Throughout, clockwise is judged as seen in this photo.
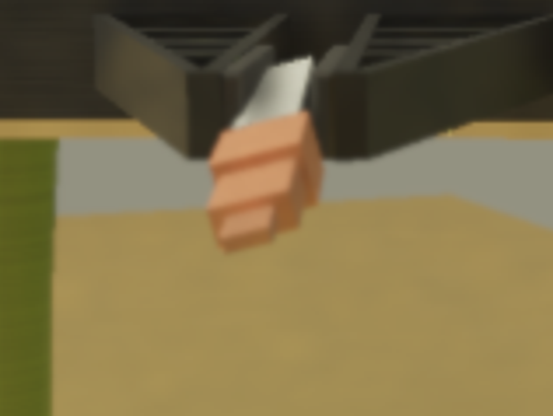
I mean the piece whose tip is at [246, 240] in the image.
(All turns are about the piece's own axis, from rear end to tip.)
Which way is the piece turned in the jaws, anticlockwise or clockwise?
Anticlockwise
